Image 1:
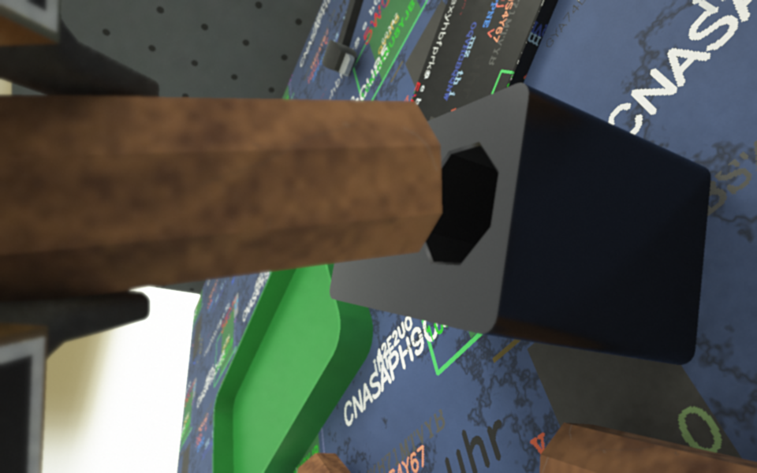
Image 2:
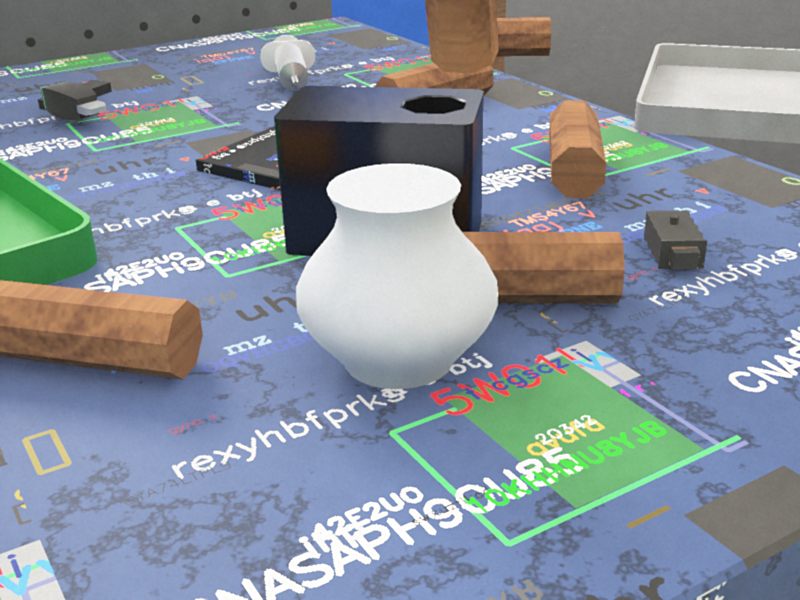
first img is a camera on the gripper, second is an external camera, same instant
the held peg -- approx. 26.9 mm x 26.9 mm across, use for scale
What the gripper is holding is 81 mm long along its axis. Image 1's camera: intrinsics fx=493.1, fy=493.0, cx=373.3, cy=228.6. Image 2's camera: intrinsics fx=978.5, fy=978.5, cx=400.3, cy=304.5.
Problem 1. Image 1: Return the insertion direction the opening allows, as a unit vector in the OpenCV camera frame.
[0.88, 0.21, 0.43]
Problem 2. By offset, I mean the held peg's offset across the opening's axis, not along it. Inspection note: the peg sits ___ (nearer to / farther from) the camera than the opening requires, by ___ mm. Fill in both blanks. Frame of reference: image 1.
Nearer to, 13.5 mm
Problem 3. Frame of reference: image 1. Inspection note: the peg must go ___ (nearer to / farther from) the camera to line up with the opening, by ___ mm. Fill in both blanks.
Farther from, 13.5 mm
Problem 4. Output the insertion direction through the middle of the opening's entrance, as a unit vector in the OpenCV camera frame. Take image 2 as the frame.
[0.02, 0.88, 0.47]
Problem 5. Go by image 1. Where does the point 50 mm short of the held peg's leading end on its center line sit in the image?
(102, 194)
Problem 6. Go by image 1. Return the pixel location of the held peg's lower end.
(402, 177)
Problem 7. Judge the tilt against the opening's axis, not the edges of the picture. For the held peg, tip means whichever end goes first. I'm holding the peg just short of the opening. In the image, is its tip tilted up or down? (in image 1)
Up
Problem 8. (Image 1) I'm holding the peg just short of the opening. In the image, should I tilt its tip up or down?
Down
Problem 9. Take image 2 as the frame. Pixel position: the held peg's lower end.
(464, 55)
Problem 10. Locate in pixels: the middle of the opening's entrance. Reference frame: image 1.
(454, 204)
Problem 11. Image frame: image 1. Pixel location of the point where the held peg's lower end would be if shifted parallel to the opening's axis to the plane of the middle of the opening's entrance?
(492, 205)
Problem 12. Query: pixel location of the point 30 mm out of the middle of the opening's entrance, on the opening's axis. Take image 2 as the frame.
(433, 35)
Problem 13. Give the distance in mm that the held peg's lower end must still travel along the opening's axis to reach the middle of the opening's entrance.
22.0 mm
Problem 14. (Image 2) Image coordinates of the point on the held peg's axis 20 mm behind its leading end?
(461, 12)
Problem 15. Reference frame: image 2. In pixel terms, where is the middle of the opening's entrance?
(433, 104)
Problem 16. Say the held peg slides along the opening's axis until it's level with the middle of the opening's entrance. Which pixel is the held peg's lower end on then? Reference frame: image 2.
(464, 105)
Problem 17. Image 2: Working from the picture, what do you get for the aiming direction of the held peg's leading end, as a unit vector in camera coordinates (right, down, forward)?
[0.11, 0.70, 0.71]
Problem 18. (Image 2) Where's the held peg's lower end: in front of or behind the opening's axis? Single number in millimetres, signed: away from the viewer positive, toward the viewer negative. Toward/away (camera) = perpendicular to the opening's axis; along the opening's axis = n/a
-2.9
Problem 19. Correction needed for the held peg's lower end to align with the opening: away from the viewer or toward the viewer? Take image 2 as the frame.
away
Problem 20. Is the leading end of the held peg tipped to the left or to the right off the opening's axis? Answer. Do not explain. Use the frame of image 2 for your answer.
right
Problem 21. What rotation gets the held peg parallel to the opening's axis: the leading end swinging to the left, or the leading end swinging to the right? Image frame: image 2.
left
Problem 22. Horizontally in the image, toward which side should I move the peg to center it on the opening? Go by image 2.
The left.
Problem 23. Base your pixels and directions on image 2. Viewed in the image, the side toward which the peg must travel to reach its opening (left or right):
Left
